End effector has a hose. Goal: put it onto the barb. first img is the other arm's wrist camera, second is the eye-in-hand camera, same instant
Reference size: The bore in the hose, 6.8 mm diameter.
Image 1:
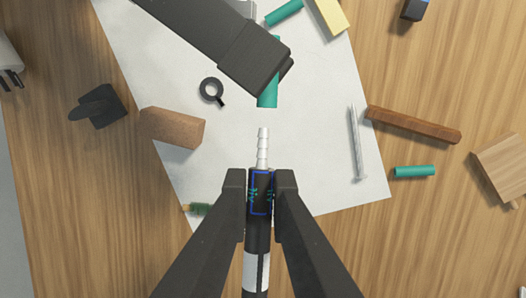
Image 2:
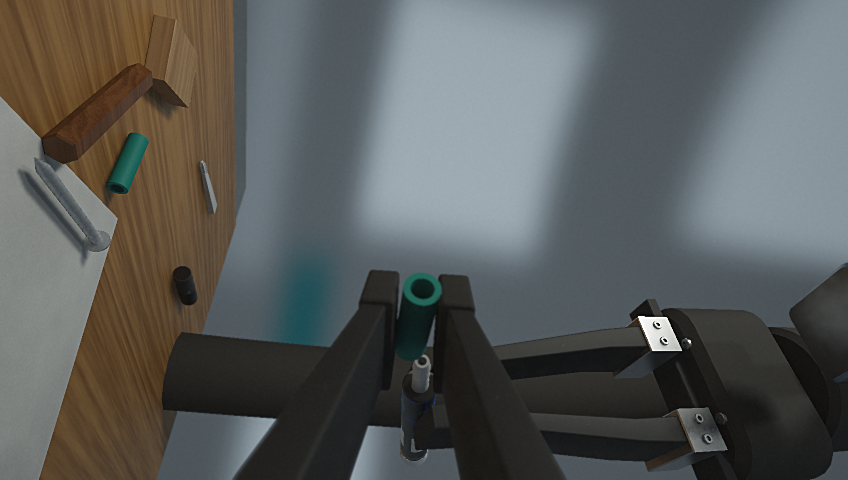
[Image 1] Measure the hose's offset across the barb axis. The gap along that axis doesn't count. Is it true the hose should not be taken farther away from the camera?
Yes

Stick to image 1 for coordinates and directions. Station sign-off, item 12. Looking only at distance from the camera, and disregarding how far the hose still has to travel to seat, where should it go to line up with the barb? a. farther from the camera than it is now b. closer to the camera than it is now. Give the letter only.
b

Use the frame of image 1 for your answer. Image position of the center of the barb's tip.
[264, 127]

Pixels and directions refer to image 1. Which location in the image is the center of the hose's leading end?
[266, 107]

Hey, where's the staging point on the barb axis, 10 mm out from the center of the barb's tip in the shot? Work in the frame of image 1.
[265, 107]

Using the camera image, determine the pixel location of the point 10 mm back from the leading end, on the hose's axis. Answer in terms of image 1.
[267, 87]

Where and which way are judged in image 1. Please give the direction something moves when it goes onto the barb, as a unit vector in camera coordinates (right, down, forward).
[-0.06, 1.00, 0.07]

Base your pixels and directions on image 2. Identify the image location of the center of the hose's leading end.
[409, 346]

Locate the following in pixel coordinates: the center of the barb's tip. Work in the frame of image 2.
[422, 361]

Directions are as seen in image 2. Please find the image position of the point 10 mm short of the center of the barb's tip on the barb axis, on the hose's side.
[423, 347]

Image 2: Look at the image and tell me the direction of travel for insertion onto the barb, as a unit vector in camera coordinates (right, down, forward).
[-0.04, 0.63, 0.78]

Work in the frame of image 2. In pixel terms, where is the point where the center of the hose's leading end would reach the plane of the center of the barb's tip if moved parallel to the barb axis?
[408, 360]

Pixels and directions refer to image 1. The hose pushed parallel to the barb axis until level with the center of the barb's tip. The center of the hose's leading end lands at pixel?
[265, 127]
